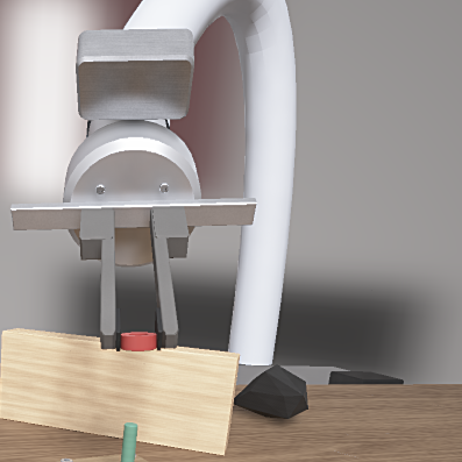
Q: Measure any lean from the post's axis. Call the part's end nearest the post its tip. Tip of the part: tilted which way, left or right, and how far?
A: 5° to the right
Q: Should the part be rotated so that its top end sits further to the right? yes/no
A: yes
